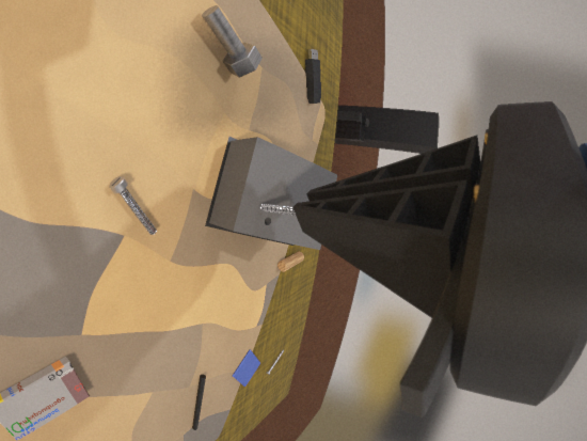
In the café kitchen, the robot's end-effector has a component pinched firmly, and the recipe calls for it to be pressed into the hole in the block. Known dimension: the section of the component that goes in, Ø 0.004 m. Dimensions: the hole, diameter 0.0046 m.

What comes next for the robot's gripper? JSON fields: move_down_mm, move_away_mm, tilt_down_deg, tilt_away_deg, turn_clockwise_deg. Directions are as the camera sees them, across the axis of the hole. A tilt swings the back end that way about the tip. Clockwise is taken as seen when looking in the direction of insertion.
{"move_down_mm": 6.7, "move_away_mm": 6.7, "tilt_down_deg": 3, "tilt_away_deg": -10, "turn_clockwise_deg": 0}
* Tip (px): (263, 207)
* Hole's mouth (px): (267, 221)
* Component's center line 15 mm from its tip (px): (285, 210)
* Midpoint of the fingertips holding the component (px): (306, 210)
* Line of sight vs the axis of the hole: 39 degrees
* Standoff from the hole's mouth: 2 mm
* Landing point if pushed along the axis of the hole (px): (260, 207)
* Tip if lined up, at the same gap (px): (270, 221)
